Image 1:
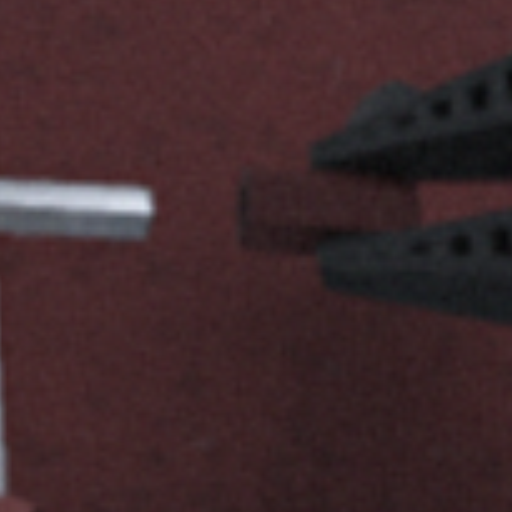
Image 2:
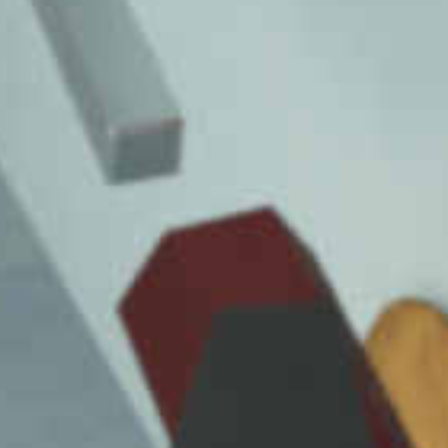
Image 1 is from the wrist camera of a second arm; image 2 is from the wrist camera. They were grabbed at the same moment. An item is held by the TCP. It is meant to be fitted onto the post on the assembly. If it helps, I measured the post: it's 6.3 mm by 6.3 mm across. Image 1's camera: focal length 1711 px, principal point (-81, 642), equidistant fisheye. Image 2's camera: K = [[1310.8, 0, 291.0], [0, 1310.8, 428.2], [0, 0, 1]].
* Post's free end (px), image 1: (149, 214)
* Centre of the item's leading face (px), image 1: (242, 207)
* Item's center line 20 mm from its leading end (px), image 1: (354, 216)
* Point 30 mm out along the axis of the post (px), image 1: (321, 227)
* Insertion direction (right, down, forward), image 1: [-1.00, -0.04, -0.01]
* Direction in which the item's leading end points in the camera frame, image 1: [-1.00, -0.04, -0.01]
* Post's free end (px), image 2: (147, 156)
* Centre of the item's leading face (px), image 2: (216, 277)
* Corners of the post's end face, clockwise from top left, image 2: (116, 136), (181, 126), (176, 175), (114, 186)
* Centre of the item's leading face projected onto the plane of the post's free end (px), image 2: (146, 125)
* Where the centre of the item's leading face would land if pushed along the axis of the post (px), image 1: (148, 201)
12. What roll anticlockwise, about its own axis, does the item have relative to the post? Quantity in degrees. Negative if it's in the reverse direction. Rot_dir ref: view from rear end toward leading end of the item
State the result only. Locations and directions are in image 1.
5
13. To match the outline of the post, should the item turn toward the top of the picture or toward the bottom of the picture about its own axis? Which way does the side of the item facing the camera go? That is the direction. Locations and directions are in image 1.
Up
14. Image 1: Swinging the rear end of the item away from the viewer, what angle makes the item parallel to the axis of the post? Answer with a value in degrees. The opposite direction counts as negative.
0
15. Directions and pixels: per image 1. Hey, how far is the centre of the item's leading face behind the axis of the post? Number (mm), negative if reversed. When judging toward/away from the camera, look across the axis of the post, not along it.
2.4
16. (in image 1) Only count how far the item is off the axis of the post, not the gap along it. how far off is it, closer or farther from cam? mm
farther, 2.4 mm
